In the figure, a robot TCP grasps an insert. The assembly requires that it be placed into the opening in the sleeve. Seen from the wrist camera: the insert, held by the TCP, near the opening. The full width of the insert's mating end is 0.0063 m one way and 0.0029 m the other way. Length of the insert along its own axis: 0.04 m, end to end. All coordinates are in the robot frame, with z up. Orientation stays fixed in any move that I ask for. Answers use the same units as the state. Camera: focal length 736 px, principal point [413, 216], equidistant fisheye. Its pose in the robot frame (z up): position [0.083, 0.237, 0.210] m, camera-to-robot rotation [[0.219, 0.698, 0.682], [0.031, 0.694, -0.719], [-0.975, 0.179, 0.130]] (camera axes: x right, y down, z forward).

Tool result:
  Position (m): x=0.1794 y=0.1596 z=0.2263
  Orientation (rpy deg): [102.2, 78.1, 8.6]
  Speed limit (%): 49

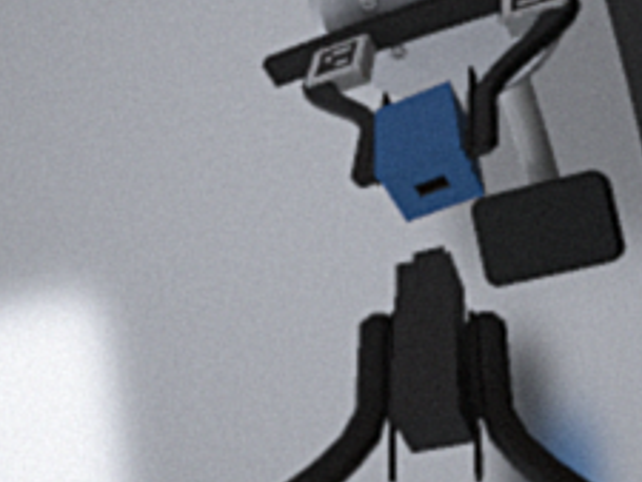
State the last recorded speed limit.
49%
